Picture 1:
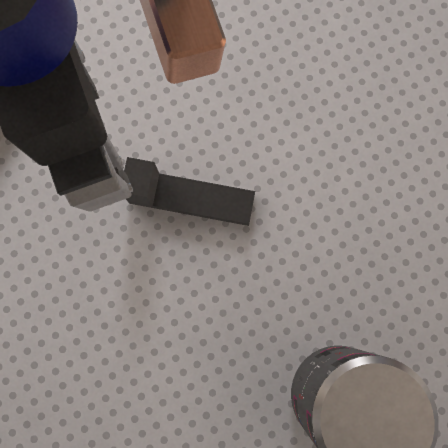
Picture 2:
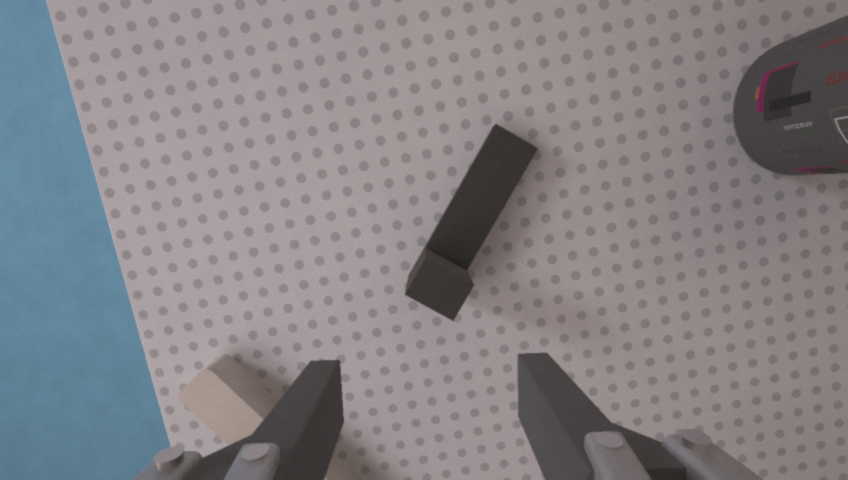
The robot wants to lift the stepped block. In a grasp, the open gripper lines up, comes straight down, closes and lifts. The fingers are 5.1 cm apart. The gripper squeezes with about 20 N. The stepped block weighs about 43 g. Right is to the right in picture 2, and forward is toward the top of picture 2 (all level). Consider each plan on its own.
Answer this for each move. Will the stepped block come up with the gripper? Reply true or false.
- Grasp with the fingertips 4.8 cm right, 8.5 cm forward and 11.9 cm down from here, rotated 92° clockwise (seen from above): false
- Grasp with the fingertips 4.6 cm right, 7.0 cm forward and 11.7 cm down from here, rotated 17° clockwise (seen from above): true
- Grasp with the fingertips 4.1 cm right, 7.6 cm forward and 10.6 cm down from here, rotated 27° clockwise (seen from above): false
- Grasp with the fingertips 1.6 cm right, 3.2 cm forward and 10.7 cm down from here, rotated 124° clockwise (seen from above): false
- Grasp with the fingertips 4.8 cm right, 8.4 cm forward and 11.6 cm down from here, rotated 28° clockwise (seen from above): true
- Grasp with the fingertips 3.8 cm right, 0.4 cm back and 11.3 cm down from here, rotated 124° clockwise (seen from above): false
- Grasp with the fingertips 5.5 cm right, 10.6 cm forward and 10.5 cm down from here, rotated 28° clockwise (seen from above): false
